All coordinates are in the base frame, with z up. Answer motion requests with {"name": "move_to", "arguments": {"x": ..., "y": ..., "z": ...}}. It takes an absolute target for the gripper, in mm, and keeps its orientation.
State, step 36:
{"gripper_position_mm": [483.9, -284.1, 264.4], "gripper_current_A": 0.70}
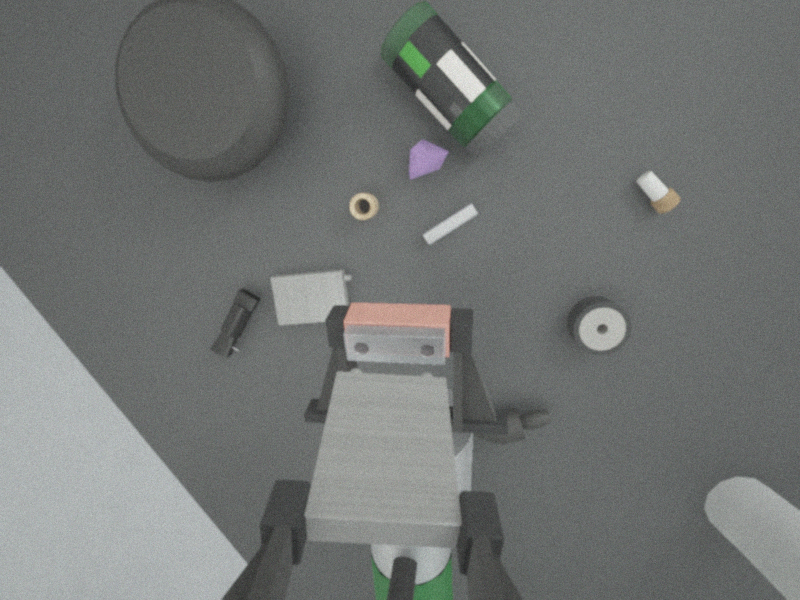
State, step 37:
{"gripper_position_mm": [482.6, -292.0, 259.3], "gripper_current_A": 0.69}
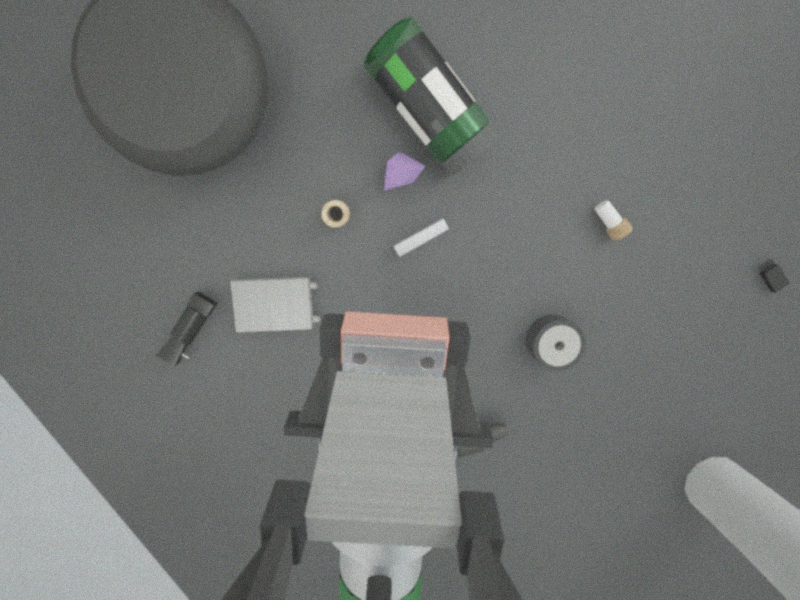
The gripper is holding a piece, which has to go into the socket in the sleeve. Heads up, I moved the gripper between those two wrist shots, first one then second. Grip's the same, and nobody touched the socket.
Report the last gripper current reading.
0.69 A
